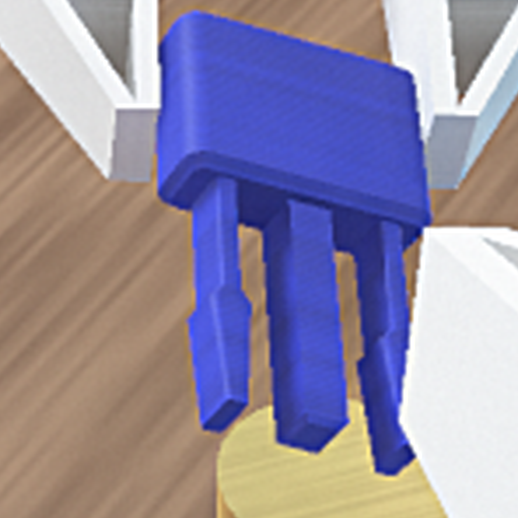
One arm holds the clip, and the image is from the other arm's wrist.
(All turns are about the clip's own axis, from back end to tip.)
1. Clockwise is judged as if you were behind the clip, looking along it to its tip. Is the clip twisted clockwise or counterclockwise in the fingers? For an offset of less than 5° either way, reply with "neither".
Counterclockwise

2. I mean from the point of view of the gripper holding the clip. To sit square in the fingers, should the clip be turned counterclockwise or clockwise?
Clockwise
